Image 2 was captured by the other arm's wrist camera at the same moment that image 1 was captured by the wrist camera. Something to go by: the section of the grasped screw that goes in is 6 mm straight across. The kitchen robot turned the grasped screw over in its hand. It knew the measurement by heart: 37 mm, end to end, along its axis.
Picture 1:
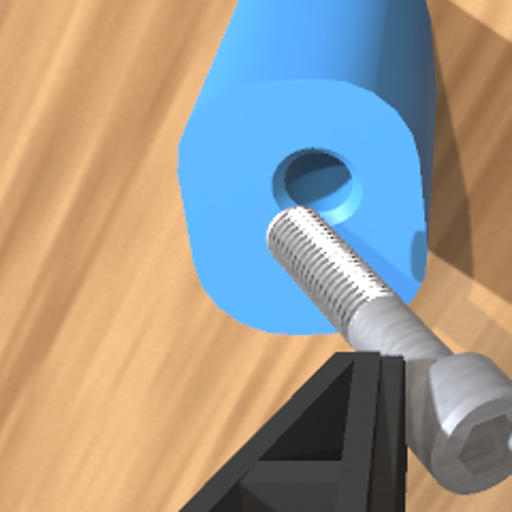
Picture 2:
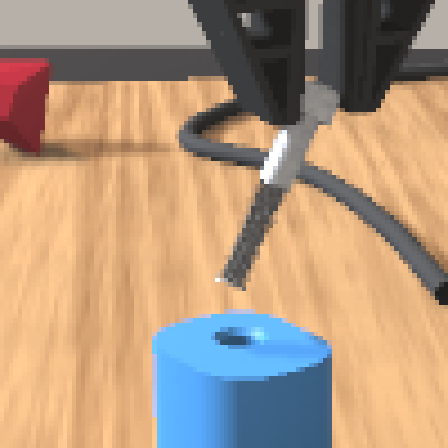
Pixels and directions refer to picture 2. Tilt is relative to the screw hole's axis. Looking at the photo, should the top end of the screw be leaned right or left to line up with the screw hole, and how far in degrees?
Left, 24.9°
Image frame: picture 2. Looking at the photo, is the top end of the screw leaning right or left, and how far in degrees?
Right, 24.9°
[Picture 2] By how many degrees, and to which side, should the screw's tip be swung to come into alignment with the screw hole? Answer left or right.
24.9 degrees, right
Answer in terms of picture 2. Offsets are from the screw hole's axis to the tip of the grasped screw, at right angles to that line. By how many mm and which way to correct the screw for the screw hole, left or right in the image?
1 mm right
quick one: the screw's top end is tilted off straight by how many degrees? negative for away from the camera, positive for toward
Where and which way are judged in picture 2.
-17.8°
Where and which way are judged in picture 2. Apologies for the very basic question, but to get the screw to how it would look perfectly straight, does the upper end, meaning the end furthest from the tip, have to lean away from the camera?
No
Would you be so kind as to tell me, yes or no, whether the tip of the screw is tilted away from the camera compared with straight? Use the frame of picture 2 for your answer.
No
